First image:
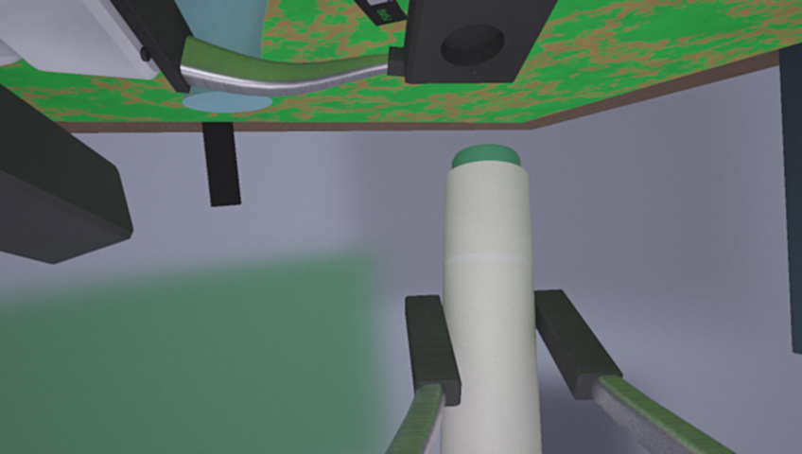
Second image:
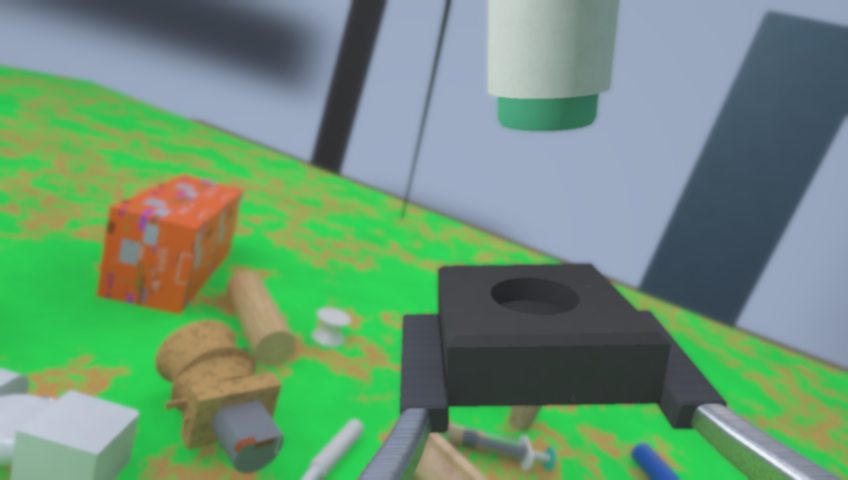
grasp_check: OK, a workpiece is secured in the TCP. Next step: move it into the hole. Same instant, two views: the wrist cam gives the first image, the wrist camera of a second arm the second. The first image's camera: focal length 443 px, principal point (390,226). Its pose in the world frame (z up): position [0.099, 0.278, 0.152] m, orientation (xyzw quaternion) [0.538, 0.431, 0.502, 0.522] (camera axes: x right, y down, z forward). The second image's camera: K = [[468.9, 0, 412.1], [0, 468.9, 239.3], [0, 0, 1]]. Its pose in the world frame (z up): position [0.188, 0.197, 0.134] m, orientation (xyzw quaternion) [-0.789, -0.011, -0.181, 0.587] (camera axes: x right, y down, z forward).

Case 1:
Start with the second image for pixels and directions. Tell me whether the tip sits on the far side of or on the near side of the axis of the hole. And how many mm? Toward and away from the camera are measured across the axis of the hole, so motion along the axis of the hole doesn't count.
0 mm
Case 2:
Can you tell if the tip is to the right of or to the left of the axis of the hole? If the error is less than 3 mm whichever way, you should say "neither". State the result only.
neither
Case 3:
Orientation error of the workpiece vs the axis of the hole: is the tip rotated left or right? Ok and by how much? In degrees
1 degree right
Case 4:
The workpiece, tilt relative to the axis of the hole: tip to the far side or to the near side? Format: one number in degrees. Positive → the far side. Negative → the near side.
6
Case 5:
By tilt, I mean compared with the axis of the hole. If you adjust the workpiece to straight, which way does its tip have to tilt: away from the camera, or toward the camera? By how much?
Toward the camera, 6 degrees
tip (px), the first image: (485,159)
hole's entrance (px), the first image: (472,46)
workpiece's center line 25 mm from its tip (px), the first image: (486,239)
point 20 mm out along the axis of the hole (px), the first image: (478,100)
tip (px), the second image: (545,121)
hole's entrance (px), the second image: (534,294)
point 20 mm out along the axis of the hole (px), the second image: (539,213)
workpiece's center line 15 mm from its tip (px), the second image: (549,45)
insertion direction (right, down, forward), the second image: [0.02, 0.95, 0.32]
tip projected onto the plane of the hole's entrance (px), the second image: (533,294)
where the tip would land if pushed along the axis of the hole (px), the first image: (472,46)
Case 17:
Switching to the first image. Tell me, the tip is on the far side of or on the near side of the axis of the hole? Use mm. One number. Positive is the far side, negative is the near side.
0
